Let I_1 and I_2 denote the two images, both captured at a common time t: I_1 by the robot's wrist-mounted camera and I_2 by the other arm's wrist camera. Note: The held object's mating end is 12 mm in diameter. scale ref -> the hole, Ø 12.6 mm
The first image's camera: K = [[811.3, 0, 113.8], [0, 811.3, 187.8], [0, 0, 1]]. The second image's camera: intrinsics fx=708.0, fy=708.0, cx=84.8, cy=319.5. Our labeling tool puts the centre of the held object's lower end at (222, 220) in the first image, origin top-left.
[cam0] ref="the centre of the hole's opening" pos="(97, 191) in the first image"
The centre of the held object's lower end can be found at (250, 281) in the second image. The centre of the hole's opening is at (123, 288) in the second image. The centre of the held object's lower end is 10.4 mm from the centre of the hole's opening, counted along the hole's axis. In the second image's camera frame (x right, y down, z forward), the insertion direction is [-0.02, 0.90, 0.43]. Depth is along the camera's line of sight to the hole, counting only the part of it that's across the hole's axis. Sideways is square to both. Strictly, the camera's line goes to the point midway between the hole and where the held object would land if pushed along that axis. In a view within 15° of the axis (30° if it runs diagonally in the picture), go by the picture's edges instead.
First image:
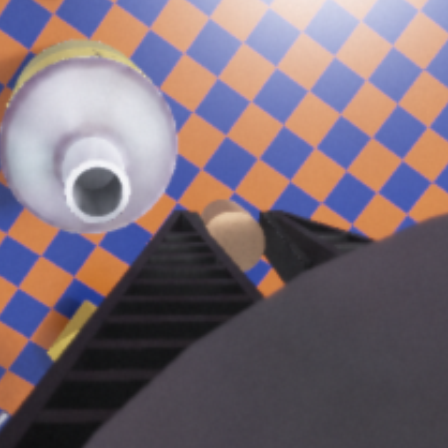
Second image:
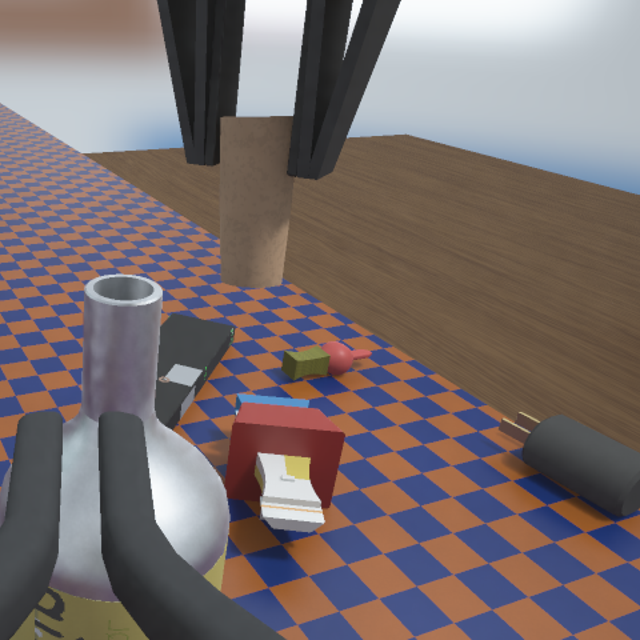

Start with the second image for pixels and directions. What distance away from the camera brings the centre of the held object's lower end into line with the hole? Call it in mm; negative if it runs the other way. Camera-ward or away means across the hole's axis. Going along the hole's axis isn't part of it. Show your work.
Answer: The second image: tip at (250, 281), hole at (123, 288)
The first image: tip at (222, 220), hole at (97, 191)
Let g be the gap along the axis, d the offset away from the second image's camera, and s the offset to the right in the second image
s ≈ 23.8 mm
In the second image it looks 2.3 mm out along the axis: 0.92 g + 0.39 d - 0.03 s = 2.3
In the first image it looks 12.4 mm out along the axis: 0.25 g - 0.94 d - 0.25 s = 12.4
Solving: g = 10.4 mm, d = -16.8 mm
Final answer: 16.8
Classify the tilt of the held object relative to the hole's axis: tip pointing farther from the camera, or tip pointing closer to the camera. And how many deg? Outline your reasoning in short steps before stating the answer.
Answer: If it were straight, the held object would be seen about 69° from end-on
It's seen about 78° from end-on
Its back end leans 78 - 69 = 9° farther from the camera, so its tip points closer to the camera
Final answer: Closer, 9°
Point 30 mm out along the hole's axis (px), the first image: (104, 227)
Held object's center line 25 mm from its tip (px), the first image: (231, 240)
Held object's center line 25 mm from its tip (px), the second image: (258, 133)
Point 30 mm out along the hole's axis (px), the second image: (130, 141)
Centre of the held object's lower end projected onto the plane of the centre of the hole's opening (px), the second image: (243, 334)
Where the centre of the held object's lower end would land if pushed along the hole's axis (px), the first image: (214, 209)
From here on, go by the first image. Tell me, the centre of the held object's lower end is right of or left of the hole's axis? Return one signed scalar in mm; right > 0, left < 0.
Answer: 24.0
